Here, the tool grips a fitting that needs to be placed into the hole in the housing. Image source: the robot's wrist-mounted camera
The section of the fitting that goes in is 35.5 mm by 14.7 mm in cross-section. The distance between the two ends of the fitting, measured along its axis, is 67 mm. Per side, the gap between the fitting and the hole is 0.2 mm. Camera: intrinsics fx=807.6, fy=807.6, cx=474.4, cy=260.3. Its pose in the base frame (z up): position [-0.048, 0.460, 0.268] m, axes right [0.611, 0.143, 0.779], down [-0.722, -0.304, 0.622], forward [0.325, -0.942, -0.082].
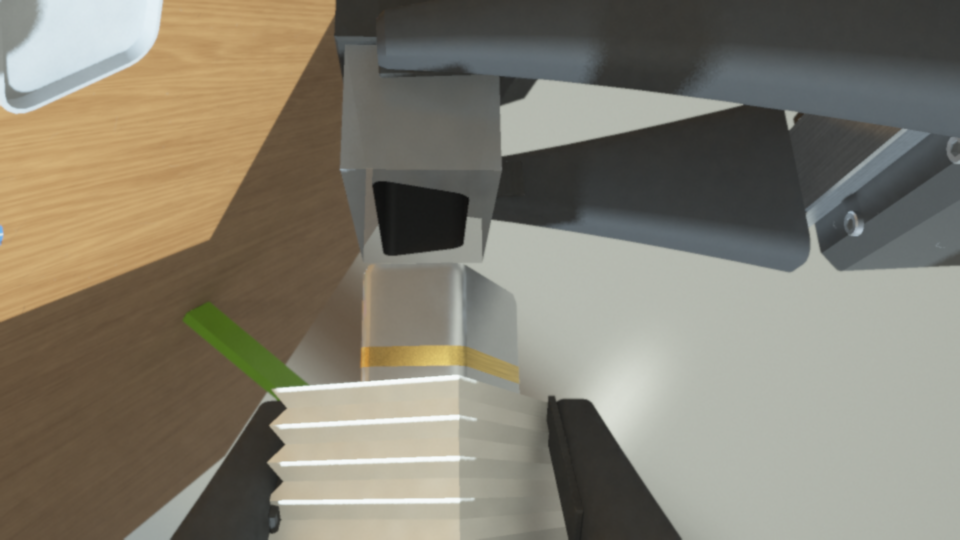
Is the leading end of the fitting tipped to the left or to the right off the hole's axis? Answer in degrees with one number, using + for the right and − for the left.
0
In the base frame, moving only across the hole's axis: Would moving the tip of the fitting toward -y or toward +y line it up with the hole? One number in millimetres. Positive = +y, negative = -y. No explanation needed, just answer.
0
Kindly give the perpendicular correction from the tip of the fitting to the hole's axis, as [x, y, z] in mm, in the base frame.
[-3.2, -0.1, -3.9]
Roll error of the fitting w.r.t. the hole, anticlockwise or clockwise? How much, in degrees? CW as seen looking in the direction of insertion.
Anticlockwise, 26°
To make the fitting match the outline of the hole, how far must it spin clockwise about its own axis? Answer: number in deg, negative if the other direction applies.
26
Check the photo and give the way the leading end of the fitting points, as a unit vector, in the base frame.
[0.77, 0.03, -0.63]
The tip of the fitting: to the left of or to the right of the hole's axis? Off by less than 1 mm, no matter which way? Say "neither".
Right
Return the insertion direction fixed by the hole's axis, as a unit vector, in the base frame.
[0.78, 0.00, -0.63]
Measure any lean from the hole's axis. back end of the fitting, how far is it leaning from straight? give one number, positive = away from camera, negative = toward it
+2°
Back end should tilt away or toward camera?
toward
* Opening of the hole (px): (422, 223)
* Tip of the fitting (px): (452, 285)
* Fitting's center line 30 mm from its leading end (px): (453, 470)
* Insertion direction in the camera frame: [-0.02, -0.95, 0.31]
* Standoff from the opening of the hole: 11 mm
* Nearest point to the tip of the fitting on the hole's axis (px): (422, 284)
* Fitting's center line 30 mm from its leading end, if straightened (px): (453, 469)
